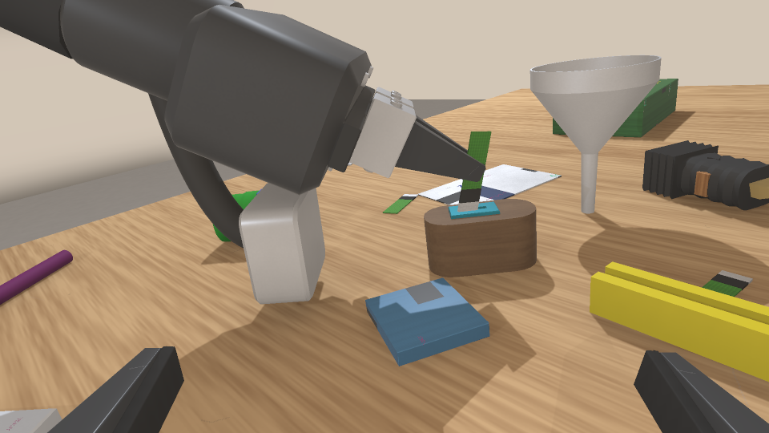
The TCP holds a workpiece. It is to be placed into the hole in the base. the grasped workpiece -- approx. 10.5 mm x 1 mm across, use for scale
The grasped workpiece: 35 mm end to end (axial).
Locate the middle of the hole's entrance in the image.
(473, 208)
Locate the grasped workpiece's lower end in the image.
(467, 210)
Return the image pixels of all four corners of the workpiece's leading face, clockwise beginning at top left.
(457, 211), (476, 209), (477, 210), (458, 212)
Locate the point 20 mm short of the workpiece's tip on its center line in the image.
(475, 166)
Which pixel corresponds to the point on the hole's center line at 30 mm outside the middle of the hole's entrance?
(469, 144)
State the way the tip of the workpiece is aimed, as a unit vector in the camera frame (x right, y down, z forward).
[-0.10, 0.93, 0.35]
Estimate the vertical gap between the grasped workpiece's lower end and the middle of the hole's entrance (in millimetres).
4.0 mm
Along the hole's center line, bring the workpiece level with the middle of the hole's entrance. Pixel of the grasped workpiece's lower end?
(468, 219)
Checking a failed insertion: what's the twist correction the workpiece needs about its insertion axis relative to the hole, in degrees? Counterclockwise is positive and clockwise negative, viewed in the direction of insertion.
-30.1°
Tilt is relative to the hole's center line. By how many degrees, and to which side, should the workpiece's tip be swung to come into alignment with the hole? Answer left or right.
12.8 degrees, right
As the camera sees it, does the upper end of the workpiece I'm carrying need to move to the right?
No
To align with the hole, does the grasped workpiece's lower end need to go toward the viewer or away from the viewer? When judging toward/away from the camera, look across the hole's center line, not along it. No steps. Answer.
Away
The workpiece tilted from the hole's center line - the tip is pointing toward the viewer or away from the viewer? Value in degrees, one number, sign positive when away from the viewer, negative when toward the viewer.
-2.2
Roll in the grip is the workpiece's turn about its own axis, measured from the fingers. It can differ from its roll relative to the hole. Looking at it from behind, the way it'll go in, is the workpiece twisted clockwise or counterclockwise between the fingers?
counterclockwise
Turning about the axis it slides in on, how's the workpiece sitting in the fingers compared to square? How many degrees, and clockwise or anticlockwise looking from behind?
30.0 degrees anticlockwise
